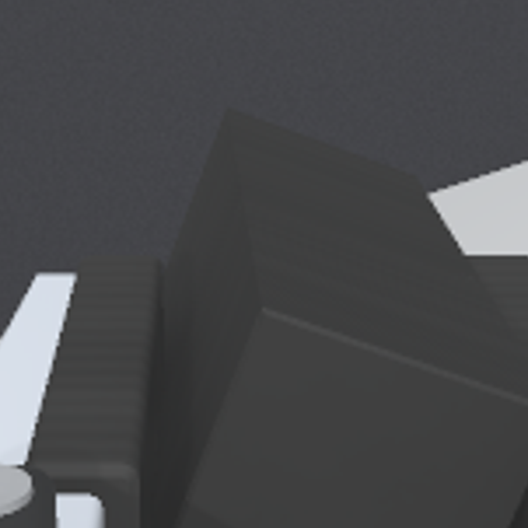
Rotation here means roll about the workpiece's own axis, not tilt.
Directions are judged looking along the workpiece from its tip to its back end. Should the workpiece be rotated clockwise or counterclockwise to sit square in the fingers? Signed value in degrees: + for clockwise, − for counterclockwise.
21
